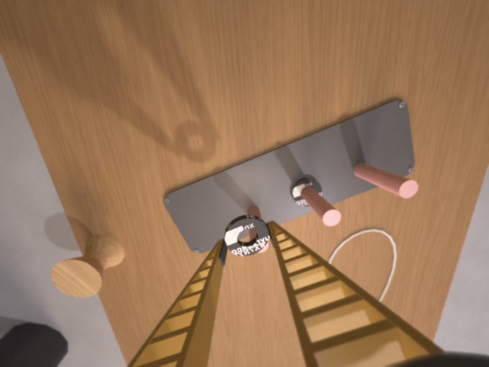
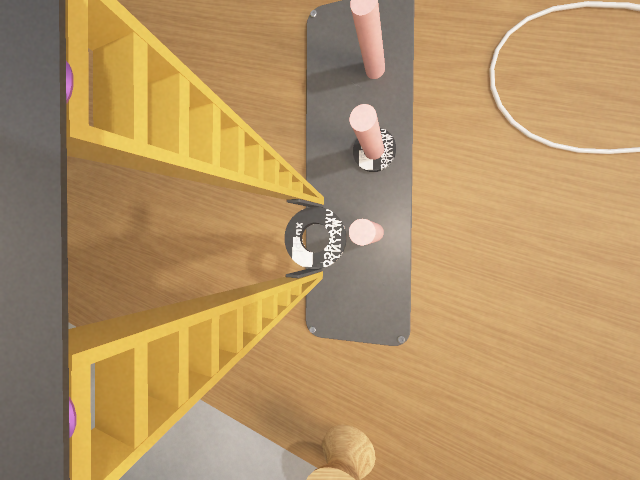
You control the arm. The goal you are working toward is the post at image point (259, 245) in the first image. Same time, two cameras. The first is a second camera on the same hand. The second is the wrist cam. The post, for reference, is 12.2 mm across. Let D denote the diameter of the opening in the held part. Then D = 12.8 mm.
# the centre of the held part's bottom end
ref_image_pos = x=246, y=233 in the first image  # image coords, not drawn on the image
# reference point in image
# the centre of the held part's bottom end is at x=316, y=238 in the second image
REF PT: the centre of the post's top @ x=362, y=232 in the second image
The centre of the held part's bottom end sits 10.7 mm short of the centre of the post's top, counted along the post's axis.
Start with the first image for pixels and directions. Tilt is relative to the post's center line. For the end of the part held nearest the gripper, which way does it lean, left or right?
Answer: right
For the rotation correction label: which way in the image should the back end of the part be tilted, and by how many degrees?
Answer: Left, 6°
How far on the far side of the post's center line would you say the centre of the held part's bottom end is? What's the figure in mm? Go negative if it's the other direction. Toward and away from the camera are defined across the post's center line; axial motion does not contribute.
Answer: -17.1
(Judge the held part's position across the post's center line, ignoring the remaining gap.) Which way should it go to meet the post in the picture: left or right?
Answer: Right
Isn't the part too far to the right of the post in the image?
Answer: No
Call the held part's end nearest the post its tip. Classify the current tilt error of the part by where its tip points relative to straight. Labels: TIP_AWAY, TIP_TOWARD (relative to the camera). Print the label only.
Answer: TIP_TOWARD
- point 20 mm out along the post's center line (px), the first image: x=263, y=265
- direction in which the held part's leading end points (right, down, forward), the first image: [-0.17, -0.39, 0.91]
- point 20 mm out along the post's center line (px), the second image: x=354, y=231
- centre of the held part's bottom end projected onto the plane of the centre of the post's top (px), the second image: x=323, y=237
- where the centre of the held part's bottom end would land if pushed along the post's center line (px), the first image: x=245, y=224
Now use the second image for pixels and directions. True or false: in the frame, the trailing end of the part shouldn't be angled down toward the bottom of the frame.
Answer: False
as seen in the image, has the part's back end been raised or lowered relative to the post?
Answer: it's been raised.
